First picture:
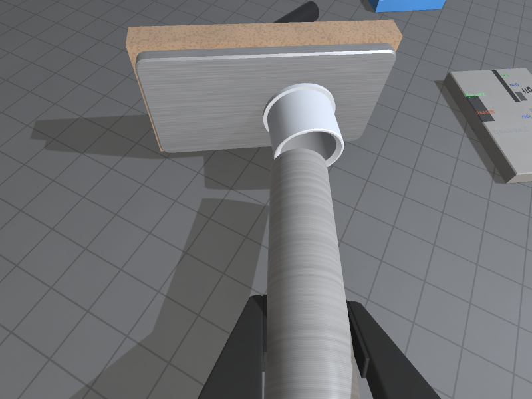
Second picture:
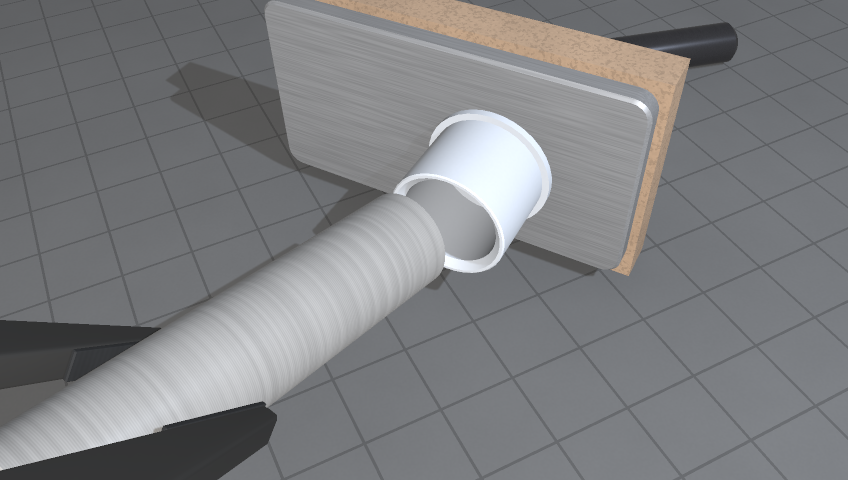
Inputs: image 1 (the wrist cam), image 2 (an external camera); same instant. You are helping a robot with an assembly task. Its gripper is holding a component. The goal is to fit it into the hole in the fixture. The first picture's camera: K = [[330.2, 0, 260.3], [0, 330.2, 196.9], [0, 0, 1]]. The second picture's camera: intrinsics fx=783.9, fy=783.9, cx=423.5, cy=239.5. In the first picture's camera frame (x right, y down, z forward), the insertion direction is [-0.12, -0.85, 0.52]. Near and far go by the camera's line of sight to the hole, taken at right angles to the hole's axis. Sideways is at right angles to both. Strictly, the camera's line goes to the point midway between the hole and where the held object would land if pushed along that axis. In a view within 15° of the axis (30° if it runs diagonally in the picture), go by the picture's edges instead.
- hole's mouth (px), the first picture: [309, 154]
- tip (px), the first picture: [298, 170]
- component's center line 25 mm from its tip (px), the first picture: [300, 211]
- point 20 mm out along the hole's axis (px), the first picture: [317, 188]
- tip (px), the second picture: [405, 238]
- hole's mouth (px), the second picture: [445, 226]
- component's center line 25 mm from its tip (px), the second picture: [340, 283]
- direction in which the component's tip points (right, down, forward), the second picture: [0.61, -0.43, 0.66]
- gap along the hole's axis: 9.6 mm
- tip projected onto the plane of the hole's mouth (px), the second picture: [422, 216]
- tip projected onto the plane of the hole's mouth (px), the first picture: [294, 154]

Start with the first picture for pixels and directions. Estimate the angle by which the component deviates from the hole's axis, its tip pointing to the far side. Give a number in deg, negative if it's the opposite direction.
13

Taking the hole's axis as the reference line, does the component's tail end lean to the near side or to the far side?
near side

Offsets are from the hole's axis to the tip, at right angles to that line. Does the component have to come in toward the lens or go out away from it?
out

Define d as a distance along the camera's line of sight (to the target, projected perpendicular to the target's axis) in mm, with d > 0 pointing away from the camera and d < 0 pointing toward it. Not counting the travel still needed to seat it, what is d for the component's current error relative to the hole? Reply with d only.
-2.5

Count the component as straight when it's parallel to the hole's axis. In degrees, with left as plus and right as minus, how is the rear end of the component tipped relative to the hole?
+6°

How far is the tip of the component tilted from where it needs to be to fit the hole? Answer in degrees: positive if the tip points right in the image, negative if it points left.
+6°
